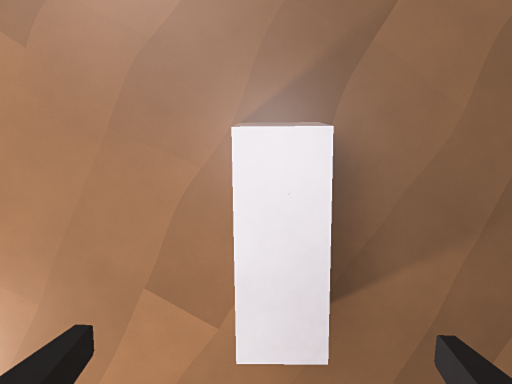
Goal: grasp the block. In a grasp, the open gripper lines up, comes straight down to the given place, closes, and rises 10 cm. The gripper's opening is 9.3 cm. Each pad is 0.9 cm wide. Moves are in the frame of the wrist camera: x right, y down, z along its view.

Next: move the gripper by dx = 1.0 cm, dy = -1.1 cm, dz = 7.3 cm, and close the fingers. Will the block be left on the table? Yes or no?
Yes

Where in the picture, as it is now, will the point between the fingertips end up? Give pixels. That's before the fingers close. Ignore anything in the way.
(283, 260)

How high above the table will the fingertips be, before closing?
6.2 cm

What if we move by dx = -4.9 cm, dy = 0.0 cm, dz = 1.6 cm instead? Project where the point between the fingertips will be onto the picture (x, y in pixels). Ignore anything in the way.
(103, 325)

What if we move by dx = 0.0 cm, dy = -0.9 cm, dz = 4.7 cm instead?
(260, 276)

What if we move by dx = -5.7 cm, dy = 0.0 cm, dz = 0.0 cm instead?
(55, 343)
